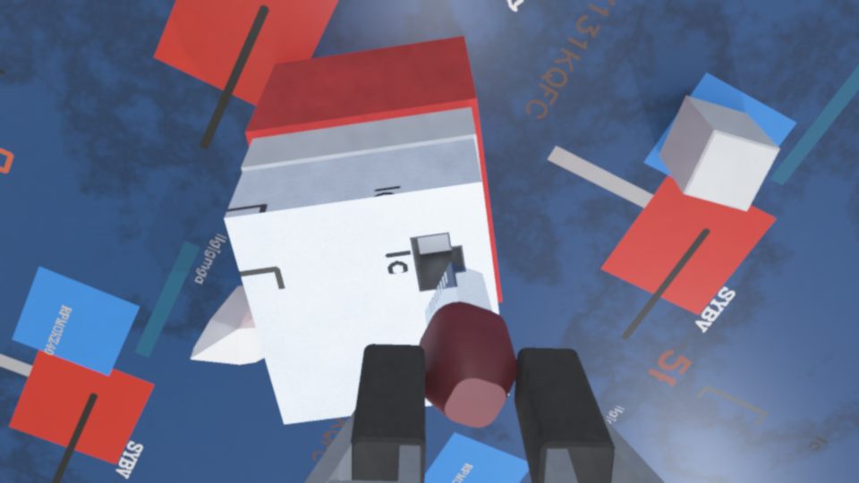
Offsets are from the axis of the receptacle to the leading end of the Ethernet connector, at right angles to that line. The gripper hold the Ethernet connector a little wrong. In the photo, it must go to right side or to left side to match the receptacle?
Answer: Left side
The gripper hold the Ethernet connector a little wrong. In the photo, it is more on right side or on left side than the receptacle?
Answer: Right side
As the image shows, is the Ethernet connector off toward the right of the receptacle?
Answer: Yes
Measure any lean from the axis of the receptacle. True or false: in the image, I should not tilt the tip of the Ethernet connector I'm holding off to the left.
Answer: True
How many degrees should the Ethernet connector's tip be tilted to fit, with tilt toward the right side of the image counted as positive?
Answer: 3°
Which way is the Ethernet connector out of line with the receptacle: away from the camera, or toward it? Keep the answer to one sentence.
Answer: It is out of line toward the camera.
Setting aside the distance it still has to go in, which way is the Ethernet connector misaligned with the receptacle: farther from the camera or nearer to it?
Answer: Nearer
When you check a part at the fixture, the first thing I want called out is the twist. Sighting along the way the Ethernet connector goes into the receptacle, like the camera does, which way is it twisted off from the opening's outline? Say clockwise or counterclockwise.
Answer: clockwise
